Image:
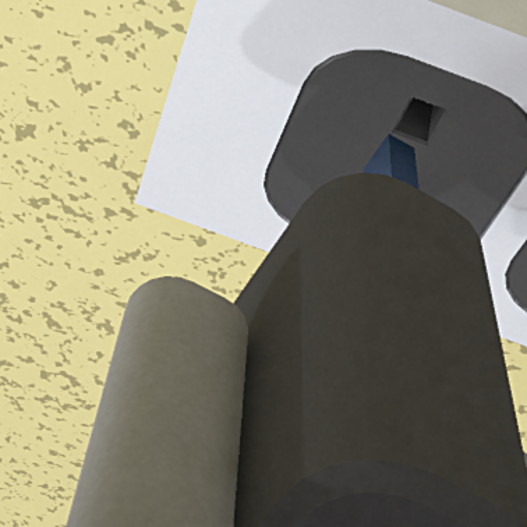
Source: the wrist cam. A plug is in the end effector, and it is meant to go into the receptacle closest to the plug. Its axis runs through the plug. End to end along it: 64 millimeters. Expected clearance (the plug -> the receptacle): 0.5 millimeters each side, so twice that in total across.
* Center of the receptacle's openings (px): (393, 168)
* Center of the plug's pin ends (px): (344, 217)
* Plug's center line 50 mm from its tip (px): (340, 513)
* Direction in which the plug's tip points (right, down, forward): [0.04, -0.38, 0.93]
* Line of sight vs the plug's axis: 32 degrees
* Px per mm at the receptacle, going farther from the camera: 4.6
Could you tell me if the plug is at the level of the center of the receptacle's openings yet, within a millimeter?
No
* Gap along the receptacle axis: 15 mm
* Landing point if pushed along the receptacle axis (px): (362, 138)
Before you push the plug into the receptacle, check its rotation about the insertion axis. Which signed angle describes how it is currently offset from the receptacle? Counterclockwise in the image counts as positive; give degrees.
-12°
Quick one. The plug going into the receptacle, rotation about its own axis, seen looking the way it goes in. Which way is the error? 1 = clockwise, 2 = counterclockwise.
1
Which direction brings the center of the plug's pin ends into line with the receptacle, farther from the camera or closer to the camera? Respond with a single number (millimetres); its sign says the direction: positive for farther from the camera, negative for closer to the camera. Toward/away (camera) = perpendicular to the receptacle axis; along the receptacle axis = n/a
+5
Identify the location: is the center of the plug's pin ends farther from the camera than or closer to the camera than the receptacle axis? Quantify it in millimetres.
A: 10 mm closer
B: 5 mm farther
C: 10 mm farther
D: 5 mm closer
D
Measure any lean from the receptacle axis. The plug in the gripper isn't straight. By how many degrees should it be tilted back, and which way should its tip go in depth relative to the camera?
19°, tip toward the camera
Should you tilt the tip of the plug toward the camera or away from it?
toward
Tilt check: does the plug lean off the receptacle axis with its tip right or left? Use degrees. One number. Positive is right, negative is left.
-7
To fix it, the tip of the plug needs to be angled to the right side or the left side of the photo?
It needs to be angled to the right side.
